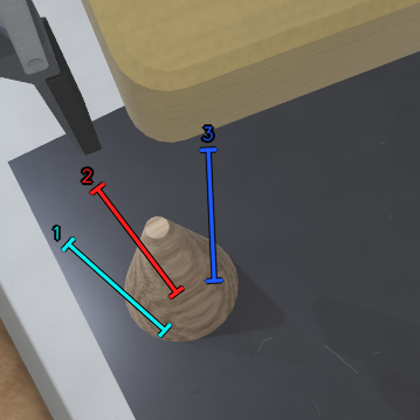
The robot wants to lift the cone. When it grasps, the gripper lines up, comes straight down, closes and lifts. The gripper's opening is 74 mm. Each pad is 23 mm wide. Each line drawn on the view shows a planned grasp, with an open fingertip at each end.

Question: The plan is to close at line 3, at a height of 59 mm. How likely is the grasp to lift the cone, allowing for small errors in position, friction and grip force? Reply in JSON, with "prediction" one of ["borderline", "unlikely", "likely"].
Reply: {"prediction": "unlikely"}
